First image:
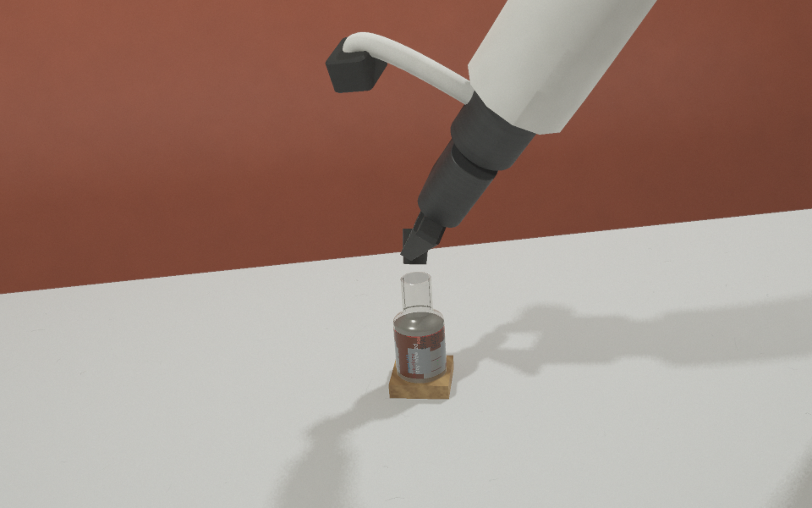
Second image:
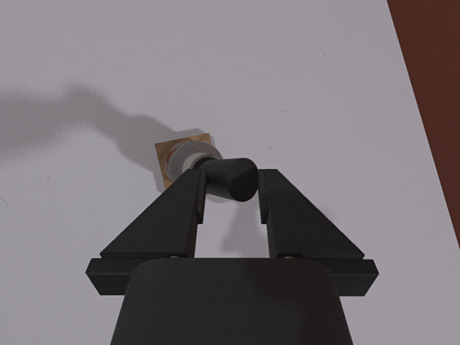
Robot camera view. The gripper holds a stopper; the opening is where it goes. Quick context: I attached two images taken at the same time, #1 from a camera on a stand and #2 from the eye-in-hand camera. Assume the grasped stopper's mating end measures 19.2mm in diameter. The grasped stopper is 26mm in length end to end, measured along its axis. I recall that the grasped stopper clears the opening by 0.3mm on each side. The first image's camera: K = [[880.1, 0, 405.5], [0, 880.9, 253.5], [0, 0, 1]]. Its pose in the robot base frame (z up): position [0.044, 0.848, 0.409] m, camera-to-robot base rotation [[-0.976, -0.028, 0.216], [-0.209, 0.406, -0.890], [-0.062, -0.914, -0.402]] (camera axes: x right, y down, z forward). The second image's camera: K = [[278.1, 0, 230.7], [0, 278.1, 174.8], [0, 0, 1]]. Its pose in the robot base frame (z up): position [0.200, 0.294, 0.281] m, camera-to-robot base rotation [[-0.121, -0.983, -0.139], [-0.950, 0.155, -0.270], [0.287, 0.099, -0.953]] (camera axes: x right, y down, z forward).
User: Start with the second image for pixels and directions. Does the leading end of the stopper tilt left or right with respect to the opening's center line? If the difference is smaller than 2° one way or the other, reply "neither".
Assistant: left

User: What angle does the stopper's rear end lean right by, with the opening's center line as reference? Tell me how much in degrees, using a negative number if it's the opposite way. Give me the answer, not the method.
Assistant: 23

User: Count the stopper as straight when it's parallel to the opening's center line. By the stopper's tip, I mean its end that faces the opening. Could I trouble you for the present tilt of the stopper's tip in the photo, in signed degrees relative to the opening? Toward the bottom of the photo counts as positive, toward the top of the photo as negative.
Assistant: +2°

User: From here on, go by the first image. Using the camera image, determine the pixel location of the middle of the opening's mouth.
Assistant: (415, 277)

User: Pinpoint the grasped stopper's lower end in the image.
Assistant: (414, 264)

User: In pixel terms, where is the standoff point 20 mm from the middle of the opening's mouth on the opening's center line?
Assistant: (414, 253)

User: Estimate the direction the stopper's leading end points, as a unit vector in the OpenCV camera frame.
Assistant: [-0.04, 1.00, 0.03]

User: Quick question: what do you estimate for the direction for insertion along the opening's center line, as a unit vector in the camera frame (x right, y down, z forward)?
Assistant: [0.06, 0.91, 0.40]

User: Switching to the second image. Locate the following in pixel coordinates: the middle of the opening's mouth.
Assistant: (208, 174)

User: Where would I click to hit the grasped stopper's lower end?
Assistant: (210, 177)

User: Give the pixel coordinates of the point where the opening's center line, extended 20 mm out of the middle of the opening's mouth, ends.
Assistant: (216, 177)

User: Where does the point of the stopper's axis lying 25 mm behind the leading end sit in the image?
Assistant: (242, 179)

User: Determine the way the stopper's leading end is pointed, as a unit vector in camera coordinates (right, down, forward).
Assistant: [-0.64, -0.04, 0.77]

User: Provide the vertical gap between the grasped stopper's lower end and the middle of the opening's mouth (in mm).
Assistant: 12.1 mm

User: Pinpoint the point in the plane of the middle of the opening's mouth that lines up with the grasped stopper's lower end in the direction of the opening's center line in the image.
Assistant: (206, 174)

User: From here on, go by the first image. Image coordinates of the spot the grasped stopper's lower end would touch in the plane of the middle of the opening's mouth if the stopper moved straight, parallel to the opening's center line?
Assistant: (415, 278)

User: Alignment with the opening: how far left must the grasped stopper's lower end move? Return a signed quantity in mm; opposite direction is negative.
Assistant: -0.1
